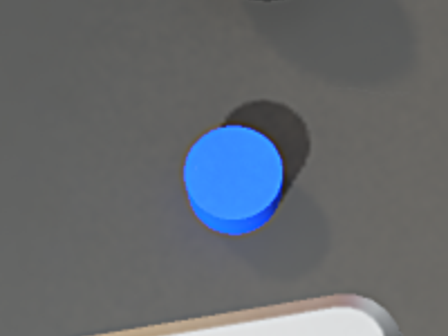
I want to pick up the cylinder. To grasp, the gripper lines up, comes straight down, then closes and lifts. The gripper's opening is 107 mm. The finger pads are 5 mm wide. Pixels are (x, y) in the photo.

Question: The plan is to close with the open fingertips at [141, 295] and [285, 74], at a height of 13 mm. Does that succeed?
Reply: Yes.
